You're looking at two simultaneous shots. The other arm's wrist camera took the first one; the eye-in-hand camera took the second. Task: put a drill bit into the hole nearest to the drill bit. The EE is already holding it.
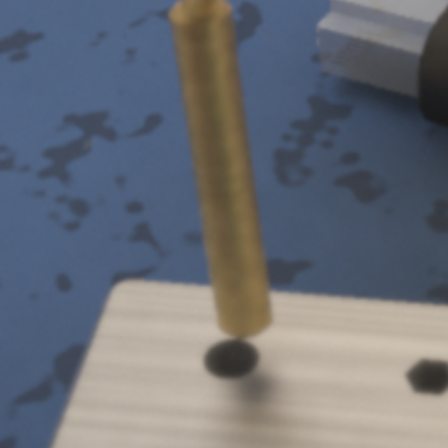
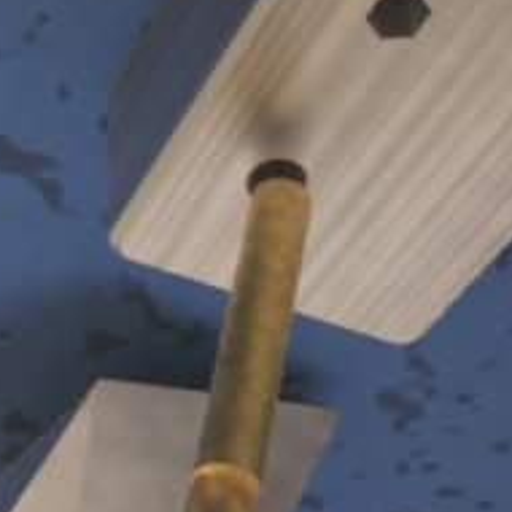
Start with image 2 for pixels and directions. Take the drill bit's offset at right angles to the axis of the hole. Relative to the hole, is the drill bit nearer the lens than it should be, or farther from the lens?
Nearer

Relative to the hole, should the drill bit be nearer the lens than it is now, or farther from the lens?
Farther

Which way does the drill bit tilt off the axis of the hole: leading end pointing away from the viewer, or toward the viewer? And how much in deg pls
3° away

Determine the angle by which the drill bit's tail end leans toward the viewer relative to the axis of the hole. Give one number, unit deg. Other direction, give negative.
+3

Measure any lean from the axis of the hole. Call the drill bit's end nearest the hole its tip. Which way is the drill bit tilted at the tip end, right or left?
Right
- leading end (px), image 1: [246, 326]
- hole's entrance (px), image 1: [231, 358]
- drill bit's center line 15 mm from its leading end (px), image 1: [225, 182]
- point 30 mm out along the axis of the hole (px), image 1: [191, 101]
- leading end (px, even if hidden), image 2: [282, 198]
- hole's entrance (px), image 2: [276, 182]
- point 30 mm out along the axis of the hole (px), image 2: [303, 460]
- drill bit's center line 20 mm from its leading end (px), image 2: [247, 375]
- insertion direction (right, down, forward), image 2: [0.00, -0.82, 0.57]
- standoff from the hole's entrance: 3.8 mm
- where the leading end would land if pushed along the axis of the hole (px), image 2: [279, 166]
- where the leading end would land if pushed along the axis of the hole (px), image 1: [250, 355]

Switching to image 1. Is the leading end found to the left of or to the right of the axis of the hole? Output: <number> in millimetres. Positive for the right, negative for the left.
+1.8

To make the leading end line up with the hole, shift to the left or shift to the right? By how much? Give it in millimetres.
1.8 mm left
